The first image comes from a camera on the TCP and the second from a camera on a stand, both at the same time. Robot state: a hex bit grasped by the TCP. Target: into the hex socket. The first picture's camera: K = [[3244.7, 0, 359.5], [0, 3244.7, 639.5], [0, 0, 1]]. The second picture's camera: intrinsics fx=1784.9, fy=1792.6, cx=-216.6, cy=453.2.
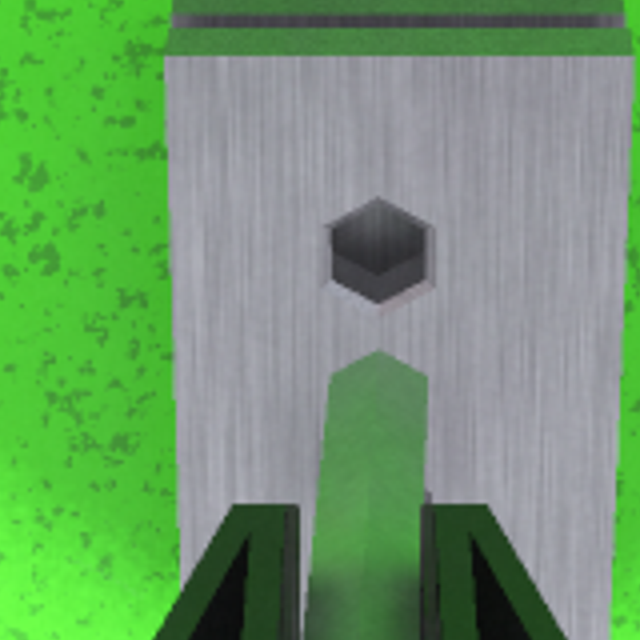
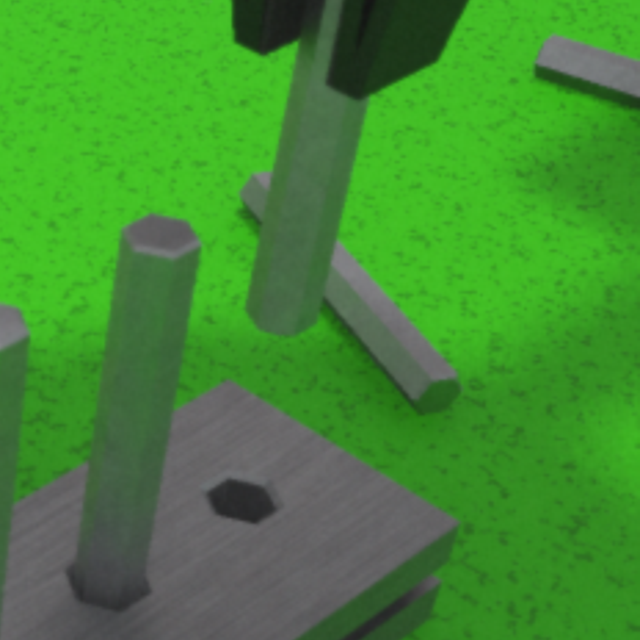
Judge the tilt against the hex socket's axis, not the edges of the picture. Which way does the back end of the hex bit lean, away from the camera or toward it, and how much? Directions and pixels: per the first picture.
Toward the camera, 3.3 degrees.

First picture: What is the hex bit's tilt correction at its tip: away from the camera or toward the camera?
The tip needs 3.3° toward the camera.

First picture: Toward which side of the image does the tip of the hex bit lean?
Right

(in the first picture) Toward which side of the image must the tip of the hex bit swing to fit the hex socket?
Left
